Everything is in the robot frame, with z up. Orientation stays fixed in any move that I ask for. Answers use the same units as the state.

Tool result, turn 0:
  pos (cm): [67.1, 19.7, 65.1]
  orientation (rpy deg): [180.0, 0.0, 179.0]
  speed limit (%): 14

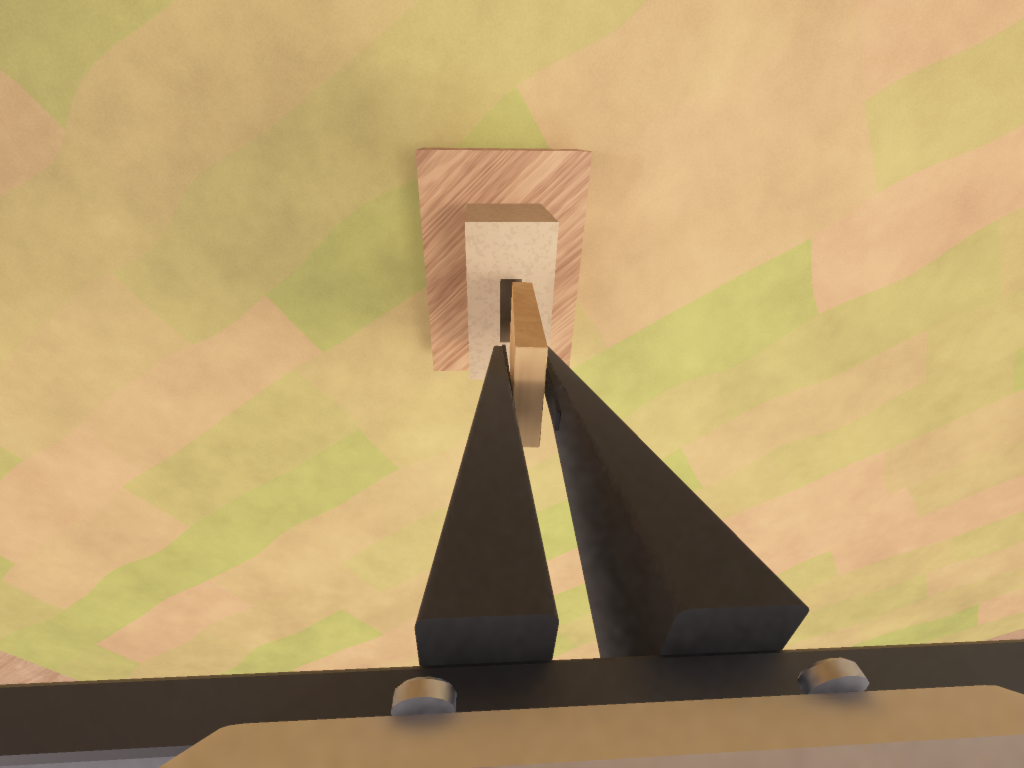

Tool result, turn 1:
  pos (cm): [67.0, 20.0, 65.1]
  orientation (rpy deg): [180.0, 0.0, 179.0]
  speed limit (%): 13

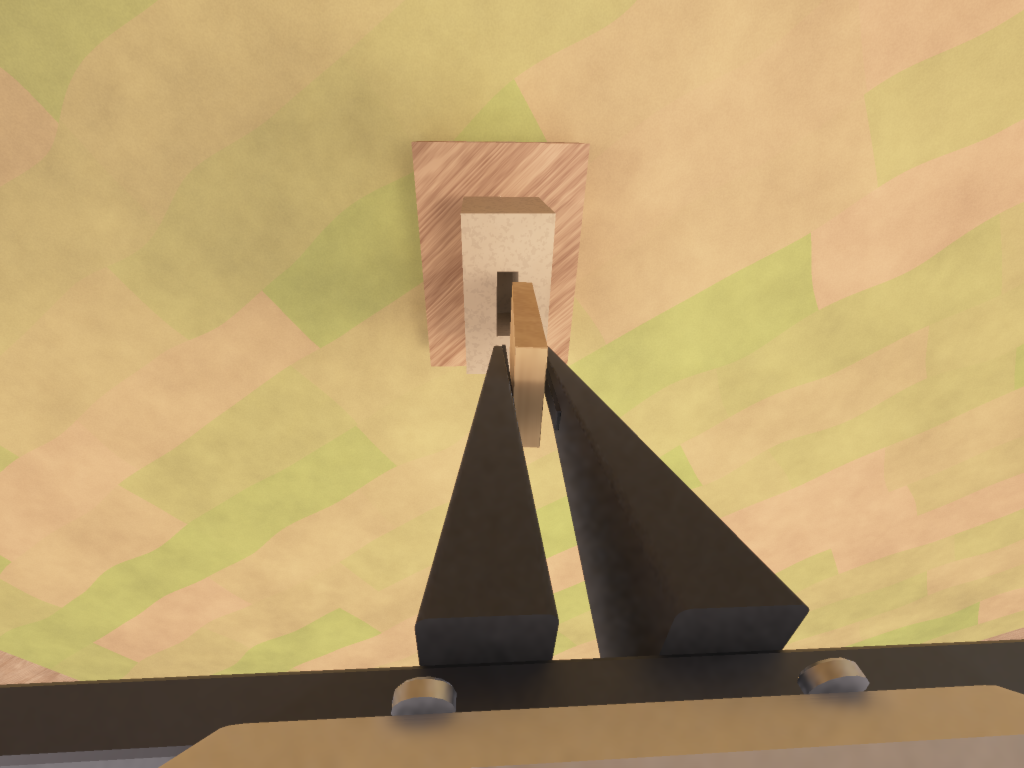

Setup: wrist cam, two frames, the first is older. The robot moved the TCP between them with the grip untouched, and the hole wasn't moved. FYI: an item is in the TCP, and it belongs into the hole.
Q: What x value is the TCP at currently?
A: 67.0
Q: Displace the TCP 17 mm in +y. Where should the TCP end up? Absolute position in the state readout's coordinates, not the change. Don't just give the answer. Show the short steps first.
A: Now at [67.0, 20.0, 65.1]
Move by [0.0, 1.7, 0.0]
x: 67.0 + 0.0 = 67.0
y: 20.0 + 1.7 = 21.7
z: 65.1 + 0.0 = 65.1
Final answer: [67.0, 21.7, 65.1]
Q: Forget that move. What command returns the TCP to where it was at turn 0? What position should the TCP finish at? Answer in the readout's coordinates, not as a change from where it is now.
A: [67.1, 19.7, 65.1]
